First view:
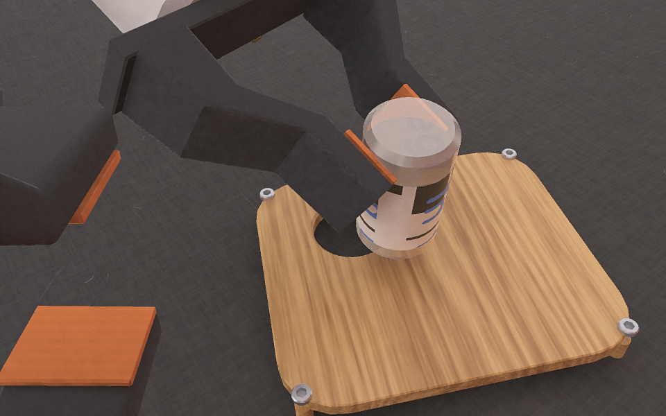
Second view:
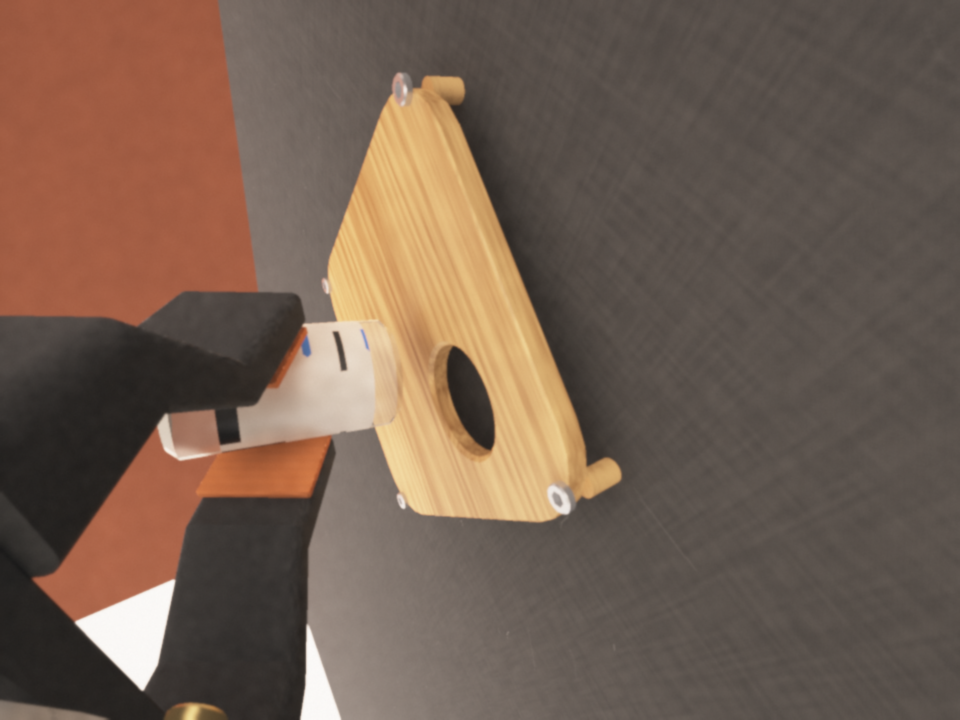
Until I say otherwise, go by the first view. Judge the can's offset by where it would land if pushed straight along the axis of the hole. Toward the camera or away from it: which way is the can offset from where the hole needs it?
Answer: Toward

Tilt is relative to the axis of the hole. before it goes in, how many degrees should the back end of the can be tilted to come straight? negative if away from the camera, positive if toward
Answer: -9°

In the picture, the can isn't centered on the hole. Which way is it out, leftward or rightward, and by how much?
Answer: Rightward, 15 mm

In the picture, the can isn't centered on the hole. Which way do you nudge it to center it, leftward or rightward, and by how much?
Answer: Leftward, 15 mm

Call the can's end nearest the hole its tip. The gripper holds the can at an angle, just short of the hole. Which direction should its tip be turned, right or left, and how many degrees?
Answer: Right, 4 degrees
